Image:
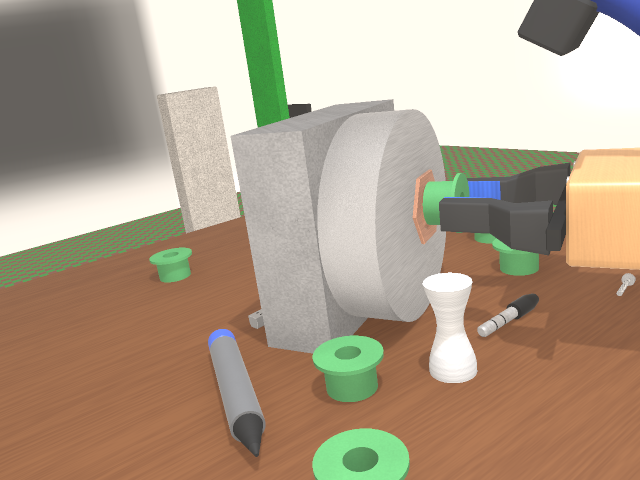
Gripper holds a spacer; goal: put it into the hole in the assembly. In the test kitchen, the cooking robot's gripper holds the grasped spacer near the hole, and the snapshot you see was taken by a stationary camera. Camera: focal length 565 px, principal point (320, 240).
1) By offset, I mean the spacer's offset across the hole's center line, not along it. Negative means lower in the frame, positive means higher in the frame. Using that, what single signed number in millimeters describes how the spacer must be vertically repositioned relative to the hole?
-2.0 mm
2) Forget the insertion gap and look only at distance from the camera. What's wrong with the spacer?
Too close to the camera.
